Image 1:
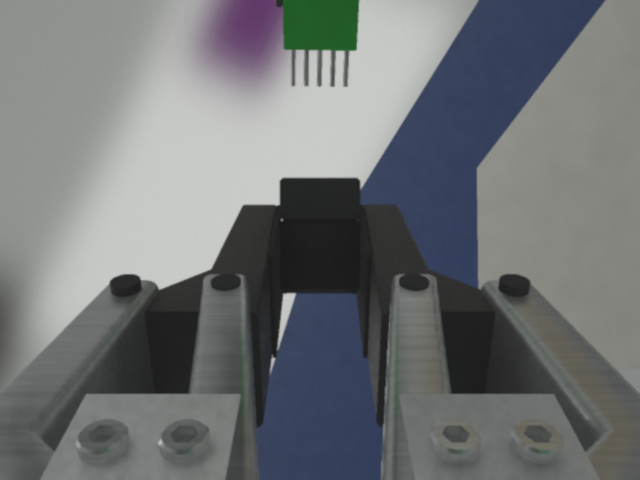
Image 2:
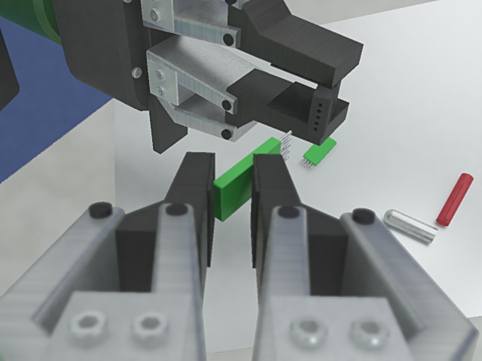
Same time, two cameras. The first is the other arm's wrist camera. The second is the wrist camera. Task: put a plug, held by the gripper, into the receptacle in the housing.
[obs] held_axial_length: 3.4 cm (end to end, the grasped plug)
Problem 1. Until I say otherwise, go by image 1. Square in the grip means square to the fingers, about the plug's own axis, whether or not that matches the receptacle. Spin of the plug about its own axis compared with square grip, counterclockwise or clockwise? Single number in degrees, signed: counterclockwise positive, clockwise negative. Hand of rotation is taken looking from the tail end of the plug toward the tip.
+1

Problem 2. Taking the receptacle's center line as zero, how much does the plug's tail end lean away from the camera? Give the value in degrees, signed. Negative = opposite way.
-20

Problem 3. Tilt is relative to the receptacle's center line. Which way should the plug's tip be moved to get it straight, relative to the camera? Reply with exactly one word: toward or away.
toward

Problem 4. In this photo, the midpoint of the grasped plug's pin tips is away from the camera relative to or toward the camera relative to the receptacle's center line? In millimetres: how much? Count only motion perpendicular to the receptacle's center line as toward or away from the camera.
toward, 5 mm

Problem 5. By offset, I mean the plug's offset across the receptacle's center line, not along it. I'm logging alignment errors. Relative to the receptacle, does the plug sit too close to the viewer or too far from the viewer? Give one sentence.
It sits too close to the viewer.
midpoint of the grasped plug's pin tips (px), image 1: x=319, y=86
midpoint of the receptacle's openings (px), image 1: x=320, y=178
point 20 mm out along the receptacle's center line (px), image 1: x=320, y=78
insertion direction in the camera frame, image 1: [0.00, 0.99, 0.15]
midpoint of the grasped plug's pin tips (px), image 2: x=289, y=144
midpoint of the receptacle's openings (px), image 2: x=317, y=117
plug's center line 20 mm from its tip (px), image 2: x=248, y=177
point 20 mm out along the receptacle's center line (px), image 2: x=302, y=152
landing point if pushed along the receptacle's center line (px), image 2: x=303, y=113
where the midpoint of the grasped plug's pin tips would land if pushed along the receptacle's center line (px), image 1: x=319, y=179
